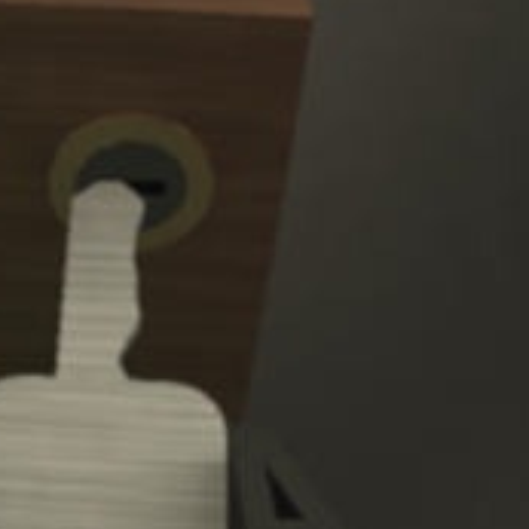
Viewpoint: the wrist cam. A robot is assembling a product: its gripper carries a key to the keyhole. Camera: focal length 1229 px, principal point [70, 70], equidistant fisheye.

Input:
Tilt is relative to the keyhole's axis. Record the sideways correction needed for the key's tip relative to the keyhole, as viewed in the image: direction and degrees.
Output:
Left, 3°

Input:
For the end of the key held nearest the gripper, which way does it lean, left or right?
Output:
left

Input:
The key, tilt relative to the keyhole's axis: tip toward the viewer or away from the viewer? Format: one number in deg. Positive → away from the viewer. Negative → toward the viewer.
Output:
-12

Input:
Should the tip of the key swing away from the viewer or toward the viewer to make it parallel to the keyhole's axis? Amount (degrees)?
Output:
12° away

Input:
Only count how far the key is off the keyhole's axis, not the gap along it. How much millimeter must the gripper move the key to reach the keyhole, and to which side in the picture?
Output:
2.6 mm to the right

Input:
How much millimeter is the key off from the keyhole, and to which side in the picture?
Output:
2.6 mm to the left

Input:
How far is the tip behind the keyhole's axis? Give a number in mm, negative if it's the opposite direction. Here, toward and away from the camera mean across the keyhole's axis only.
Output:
-6.7

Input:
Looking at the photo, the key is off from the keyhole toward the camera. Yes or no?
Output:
Yes
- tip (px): [110, 187]
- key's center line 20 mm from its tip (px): [102, 322]
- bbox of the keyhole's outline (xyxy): [95, 178, 167, 196]
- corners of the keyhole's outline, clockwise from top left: [96, 178], [167, 181], [165, 196], [95, 193]
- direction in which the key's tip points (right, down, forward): [0.07, -0.68, 0.73]
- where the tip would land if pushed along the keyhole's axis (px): [110, 145]
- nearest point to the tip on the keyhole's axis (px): [132, 230]
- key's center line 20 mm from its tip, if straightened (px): [111, 297]
